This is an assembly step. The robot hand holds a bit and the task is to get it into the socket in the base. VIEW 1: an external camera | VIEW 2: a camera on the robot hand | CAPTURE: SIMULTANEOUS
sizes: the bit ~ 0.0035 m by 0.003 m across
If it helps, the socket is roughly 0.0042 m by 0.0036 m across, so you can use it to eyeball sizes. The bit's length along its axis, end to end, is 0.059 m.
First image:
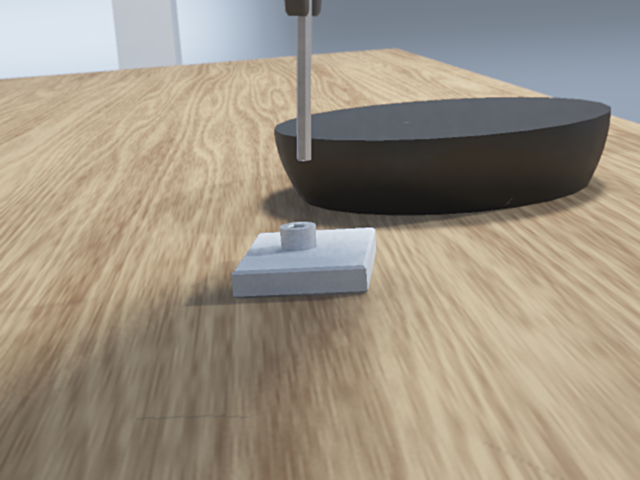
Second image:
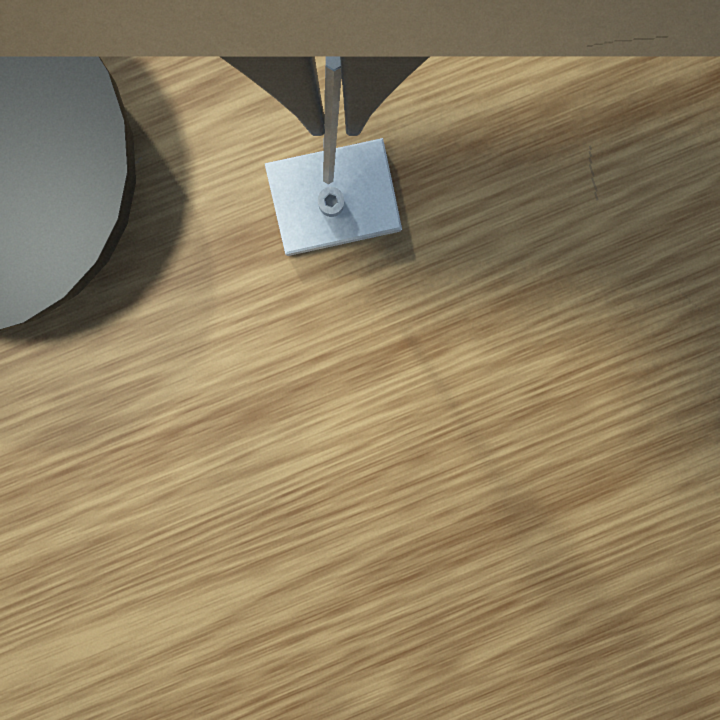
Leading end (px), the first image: (303, 159)
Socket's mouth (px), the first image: (297, 225)
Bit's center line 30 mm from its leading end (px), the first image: (304, 29)
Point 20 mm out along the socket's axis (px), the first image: (290, 142)
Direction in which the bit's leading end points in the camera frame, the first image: [-0.01, 0.96, 0.29]
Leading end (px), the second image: (328, 178)
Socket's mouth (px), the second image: (330, 200)
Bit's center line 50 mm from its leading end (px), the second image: (332, 88)
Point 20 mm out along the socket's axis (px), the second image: (329, 184)
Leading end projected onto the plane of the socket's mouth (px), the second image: (329, 191)
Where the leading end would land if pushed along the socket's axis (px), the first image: (308, 225)
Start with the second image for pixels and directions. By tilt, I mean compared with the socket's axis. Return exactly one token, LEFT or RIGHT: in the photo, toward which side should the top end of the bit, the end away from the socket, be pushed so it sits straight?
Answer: LEFT
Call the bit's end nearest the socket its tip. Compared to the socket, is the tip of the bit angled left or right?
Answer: Left.
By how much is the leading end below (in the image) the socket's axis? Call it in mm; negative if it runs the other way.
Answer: -2.7
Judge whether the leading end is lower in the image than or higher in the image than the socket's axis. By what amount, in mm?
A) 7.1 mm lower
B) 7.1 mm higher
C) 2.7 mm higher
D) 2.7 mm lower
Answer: C
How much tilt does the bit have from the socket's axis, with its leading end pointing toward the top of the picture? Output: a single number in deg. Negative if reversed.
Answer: -5
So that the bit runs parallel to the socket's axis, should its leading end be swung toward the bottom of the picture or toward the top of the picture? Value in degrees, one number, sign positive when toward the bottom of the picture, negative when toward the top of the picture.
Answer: -5
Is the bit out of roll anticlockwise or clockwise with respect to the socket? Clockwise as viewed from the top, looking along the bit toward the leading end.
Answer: Clockwise
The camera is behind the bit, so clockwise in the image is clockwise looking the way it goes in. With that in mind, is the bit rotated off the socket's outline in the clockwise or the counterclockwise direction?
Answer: It's rotated off in the clockwise direction.
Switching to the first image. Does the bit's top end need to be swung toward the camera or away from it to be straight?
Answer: The top end needs to be swung away from the camera.
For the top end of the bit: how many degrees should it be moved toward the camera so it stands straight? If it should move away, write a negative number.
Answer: -4°
